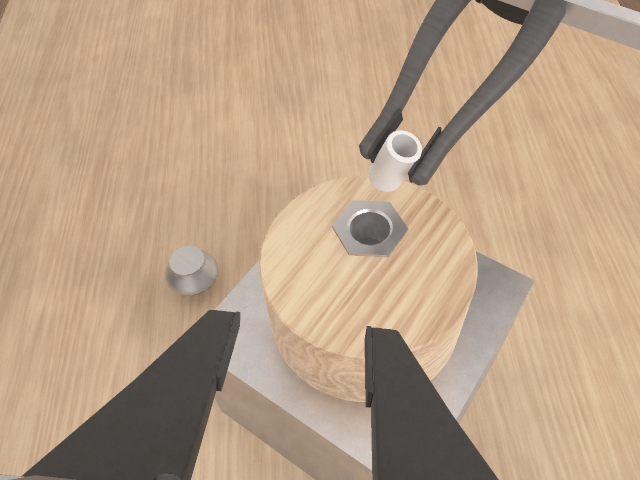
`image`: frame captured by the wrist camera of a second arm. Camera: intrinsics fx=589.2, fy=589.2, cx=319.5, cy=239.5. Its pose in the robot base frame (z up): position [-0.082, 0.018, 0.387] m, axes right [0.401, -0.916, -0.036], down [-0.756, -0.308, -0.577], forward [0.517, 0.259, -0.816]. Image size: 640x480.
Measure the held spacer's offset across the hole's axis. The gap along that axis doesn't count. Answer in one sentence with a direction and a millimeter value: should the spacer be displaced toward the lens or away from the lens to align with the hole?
It should be displaced 6.2 mm toward the lens.
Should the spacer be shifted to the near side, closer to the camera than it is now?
Yes
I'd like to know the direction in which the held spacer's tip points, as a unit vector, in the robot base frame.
[0.06, 0.31, -0.95]
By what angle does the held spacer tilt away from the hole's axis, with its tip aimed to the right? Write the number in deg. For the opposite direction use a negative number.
-16
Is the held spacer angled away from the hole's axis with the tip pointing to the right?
No
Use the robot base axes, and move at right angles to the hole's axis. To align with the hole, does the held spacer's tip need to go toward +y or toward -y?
+y
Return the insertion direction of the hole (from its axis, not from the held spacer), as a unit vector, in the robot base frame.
[0.00, 0.00, -1.00]
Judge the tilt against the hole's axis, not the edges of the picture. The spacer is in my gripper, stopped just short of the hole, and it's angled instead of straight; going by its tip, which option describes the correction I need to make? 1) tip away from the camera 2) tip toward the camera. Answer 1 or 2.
2
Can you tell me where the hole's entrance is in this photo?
(370, 226)
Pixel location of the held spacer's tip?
(384, 176)
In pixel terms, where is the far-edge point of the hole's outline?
(371, 210)
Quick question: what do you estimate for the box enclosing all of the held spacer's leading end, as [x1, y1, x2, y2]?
[368, 161, 401, 191]
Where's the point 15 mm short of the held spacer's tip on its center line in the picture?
(396, 158)
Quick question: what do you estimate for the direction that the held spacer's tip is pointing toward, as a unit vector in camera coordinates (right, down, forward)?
[-0.23, 0.40, 0.89]
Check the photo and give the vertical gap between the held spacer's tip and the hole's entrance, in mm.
29.6
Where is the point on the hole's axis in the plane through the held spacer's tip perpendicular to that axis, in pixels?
(372, 186)
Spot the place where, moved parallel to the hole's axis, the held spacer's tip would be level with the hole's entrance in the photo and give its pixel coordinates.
(381, 217)
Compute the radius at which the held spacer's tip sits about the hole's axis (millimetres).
8.1
